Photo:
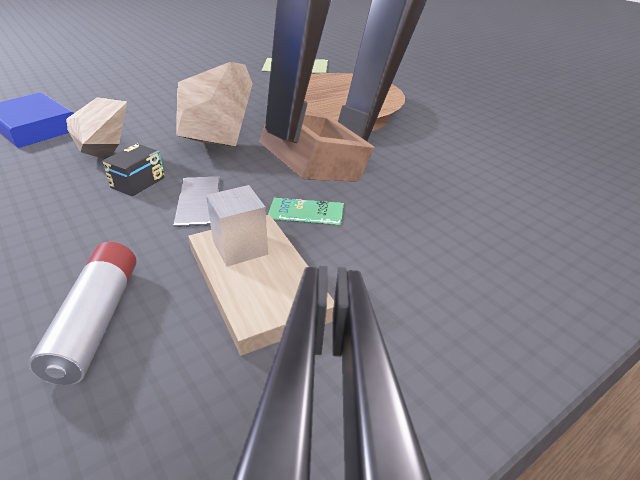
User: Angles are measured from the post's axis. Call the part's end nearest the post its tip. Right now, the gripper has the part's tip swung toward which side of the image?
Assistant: Left

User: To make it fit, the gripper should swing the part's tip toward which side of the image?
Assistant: Right

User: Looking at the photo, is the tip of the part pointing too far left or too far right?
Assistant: It's pointing too far left.

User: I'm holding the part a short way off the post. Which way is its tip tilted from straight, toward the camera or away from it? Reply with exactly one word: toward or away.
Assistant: toward

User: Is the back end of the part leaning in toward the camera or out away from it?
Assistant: away

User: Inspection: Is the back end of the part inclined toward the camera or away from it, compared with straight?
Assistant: The back end is inclined 6.8° away from the camera.

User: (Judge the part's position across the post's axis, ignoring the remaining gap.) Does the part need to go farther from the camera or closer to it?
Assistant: Farther from the camera, by 23.8 mm.

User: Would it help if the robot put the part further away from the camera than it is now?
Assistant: Yes

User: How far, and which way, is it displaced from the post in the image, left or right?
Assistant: 34.5 mm right

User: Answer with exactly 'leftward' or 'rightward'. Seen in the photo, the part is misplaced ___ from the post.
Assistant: rightward

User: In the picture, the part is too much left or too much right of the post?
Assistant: Too much right
